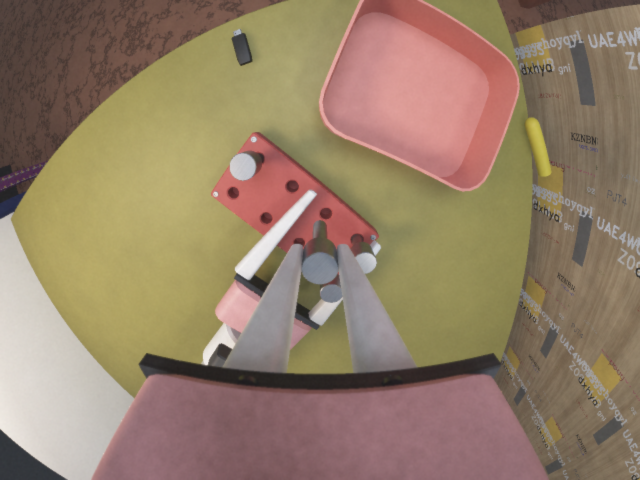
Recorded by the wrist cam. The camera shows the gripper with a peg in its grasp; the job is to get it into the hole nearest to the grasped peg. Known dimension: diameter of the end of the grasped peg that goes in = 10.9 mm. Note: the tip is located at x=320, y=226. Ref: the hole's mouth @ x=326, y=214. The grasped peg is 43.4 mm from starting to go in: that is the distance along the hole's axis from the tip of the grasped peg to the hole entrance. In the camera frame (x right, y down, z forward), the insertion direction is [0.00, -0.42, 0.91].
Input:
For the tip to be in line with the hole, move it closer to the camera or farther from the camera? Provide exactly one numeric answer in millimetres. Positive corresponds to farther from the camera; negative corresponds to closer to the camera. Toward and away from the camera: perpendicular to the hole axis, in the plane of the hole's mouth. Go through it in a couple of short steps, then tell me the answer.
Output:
Tip at x=320, y=226, hole at x=326, y=214
Gap along the axis ≈ 43.4 mm
Pushed straight in, it lands at x=320, y=209
Its miss has a component of 4.7 px closer to the camera
Scale that way ≈ 0.99 px/mm
Offset = 4.7 / 0.99 = 4.7 mm
Answer: 4.7
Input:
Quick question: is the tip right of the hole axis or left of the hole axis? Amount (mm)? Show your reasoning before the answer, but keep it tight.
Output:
Tip at x=320, y=226, hole at x=326, y=214
Gap along the axis ≈ 43.4 mm
Pushed straight in, it lands at x=320, y=209
Its miss has a component of 6.0 px left
Scale that way ≈ 1.05 px/mm
Offset = 6.0 / 1.05 = 5.7 mm
Answer: left, 5.7 mm
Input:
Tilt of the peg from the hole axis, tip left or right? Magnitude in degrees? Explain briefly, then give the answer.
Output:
Tip at x=320, y=226
50 mm back along its center line: x=320, y=257
If it were straight, that would be at x=320, y=257
The difference has a component of 0.0 px left
At about 1.65 px/mm, that's 0.0 / 1.65 = 0.0 mm
Its back end leans asin(0.0 / 50) = 0° that way
Answer: 0 degrees
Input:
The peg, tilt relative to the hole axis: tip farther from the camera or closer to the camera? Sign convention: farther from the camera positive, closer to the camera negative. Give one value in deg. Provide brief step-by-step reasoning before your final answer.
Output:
Tip at x=320, y=226
50 mm back along its center line: x=320, y=257
If it were straight, that would be at x=320, y=257
The difference has a component of 0.0 px farther from the camera
At about 1.44 px/mm, that's 0.0 / 1.44 = 0.0 mm
Its back end leans asin(0.0 / 50) = 0° that way
Answer: 0
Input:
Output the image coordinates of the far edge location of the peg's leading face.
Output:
x=320, y=232
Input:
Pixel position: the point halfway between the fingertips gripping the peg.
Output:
x=319, y=252
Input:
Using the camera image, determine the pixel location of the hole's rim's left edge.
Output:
x=320, y=214
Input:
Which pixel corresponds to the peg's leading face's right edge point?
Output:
x=326, y=226
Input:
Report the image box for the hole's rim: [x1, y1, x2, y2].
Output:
[320, 208, 332, 219]
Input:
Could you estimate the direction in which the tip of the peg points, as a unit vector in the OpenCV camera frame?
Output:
[0.00, -0.42, 0.91]
